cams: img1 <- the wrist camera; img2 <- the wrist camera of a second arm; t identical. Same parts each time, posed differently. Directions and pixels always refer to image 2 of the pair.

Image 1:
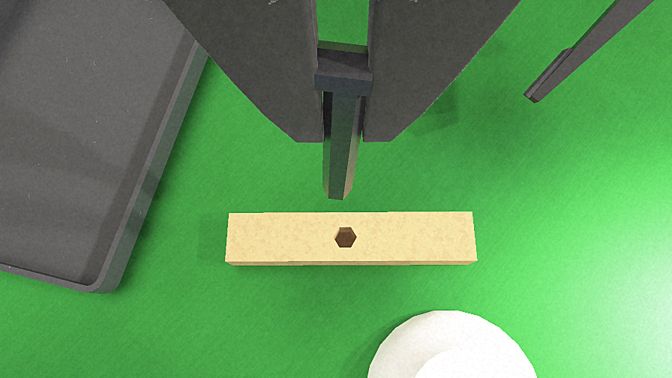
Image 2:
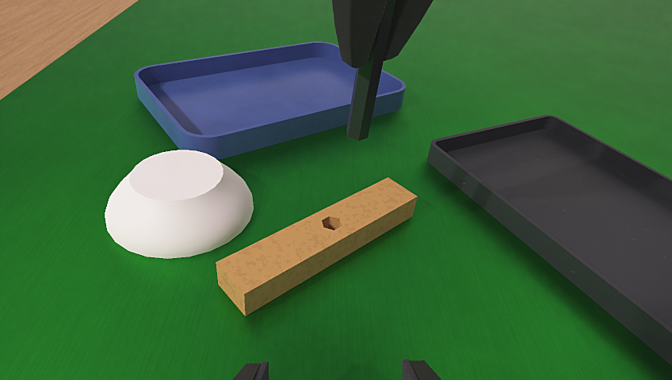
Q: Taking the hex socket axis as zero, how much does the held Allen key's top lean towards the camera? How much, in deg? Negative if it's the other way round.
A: 6.1

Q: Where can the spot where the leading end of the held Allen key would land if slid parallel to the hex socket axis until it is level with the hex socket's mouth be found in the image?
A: [344, 227]

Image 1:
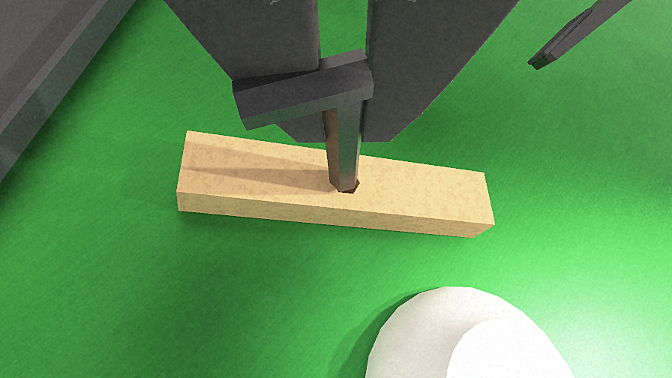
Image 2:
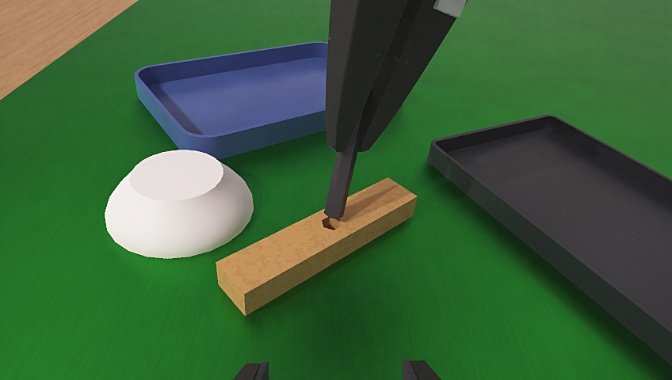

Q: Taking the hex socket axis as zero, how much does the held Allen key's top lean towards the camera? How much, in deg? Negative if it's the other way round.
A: -19.6

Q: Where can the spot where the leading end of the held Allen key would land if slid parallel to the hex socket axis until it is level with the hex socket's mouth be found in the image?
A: [332, 220]

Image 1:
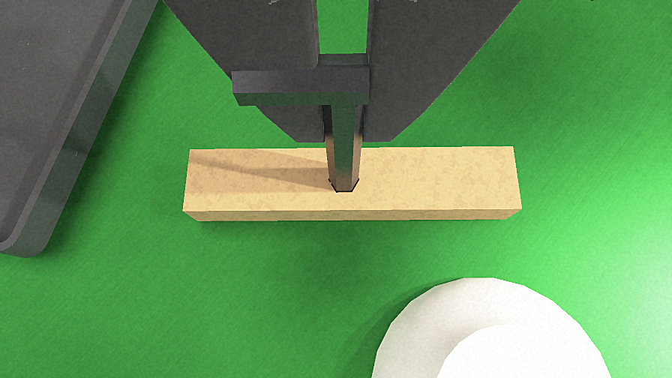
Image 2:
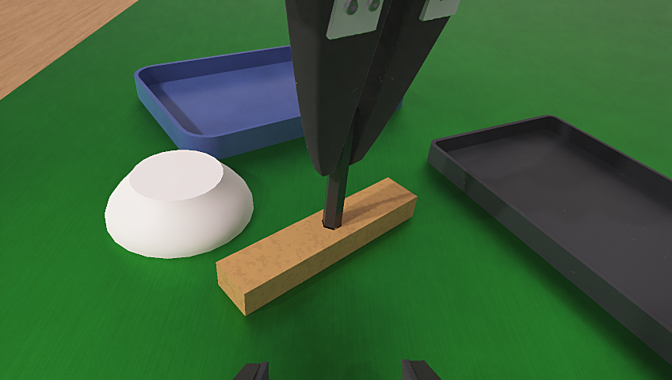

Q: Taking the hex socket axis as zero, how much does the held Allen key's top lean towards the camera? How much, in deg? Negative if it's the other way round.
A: 0.0

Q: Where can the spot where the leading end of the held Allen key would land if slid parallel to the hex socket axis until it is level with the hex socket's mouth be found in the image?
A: [331, 223]

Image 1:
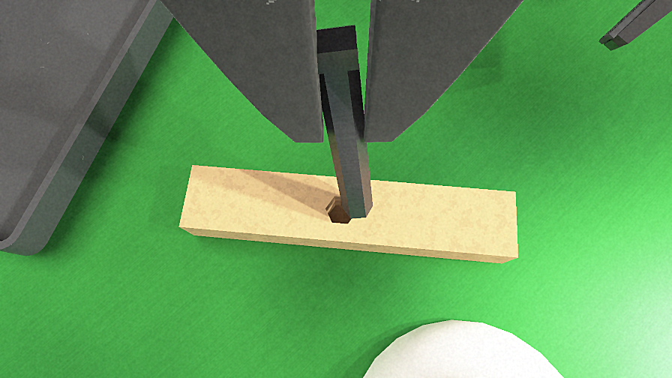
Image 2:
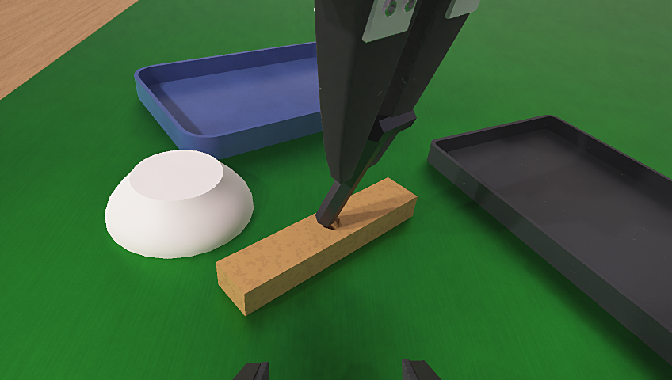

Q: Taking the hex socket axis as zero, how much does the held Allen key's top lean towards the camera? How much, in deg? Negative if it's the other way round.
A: 6.9

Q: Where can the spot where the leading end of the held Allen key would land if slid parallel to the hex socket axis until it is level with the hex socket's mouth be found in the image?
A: [323, 227]
